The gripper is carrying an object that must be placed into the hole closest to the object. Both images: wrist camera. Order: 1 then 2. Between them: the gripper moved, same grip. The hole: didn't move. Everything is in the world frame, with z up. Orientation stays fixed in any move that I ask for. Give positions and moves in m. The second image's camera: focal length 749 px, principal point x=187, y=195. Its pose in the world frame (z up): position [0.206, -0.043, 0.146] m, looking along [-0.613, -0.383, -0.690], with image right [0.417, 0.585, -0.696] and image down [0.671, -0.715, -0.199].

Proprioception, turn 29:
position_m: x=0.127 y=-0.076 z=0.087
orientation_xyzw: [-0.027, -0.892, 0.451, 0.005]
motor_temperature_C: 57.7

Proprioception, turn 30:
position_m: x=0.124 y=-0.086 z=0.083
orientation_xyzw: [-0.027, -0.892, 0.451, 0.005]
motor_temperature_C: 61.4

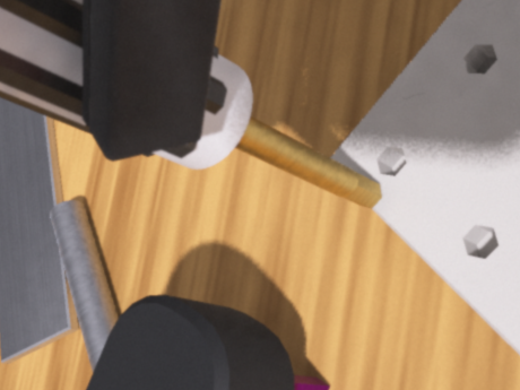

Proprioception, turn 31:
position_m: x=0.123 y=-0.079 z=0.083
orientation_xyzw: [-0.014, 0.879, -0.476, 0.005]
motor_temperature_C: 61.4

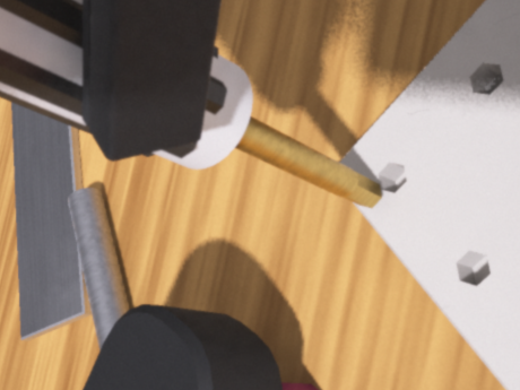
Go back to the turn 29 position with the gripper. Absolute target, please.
x=0.127 y=-0.076 z=0.087
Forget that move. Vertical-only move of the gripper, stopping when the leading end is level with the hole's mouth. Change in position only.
x=0.000 y=0.000 z=-0.002
